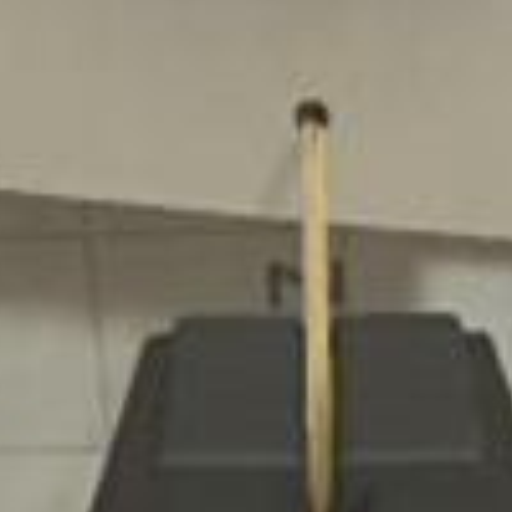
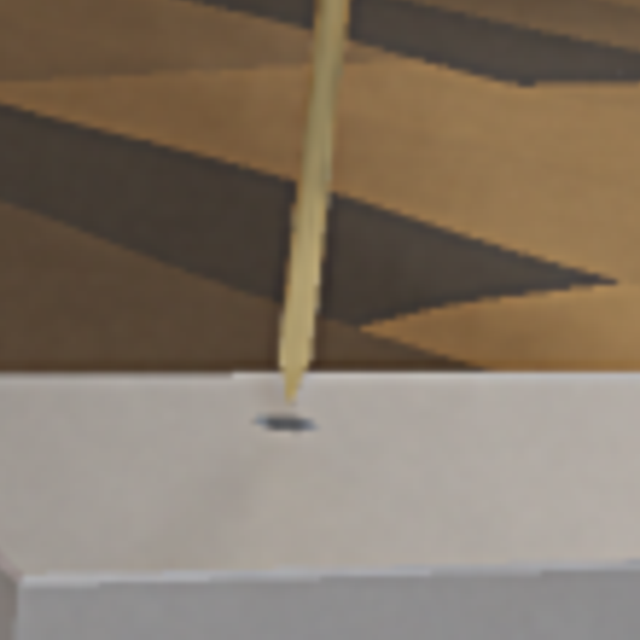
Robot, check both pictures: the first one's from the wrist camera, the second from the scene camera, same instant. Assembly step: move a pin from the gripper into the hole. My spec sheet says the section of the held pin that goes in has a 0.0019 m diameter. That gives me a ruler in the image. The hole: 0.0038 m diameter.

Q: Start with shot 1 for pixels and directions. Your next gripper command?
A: It's lined up and straight, so push it straight in.
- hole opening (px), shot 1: (311, 117)
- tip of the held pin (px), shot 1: (311, 120)
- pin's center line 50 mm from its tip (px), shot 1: (317, 375)
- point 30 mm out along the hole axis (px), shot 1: (313, 249)
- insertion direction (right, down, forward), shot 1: [-0.01, -0.27, 0.96]
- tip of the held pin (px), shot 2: (289, 403)
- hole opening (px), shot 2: (285, 423)
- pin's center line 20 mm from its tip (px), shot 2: (326, 67)
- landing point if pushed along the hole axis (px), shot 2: (287, 424)
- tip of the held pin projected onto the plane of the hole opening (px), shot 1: (311, 116)
